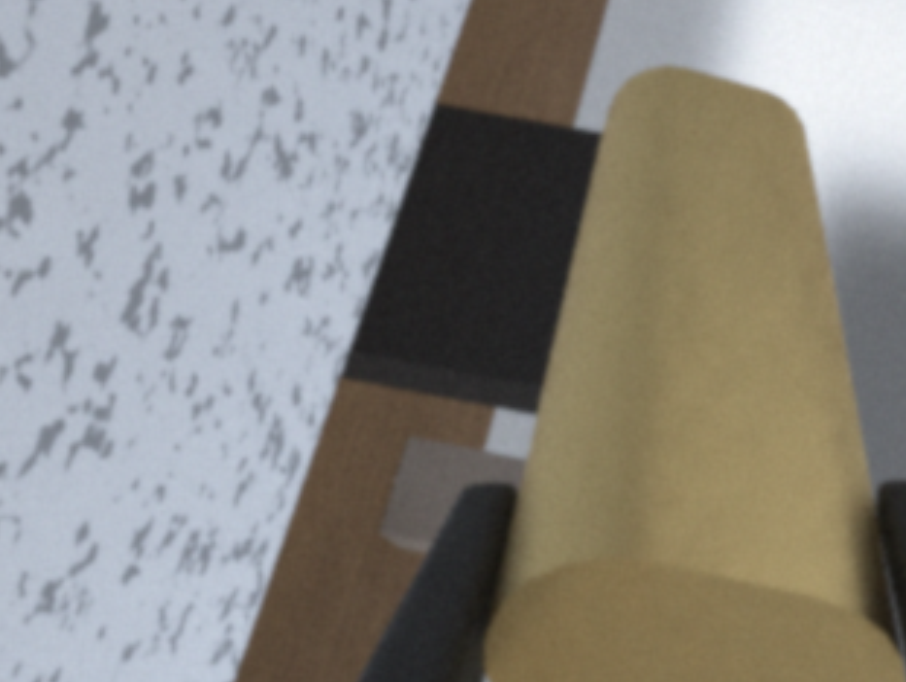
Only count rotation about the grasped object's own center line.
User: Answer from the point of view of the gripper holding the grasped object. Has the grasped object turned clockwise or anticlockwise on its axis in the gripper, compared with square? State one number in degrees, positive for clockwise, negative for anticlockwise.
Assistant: 16
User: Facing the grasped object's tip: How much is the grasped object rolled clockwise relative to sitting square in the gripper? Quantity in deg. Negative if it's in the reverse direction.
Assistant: -16
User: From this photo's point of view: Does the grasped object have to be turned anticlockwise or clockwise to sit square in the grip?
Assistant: Anticlockwise
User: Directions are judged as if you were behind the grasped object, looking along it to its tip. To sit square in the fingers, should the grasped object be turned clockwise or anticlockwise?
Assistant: Anticlockwise
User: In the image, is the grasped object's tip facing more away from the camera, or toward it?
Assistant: Away
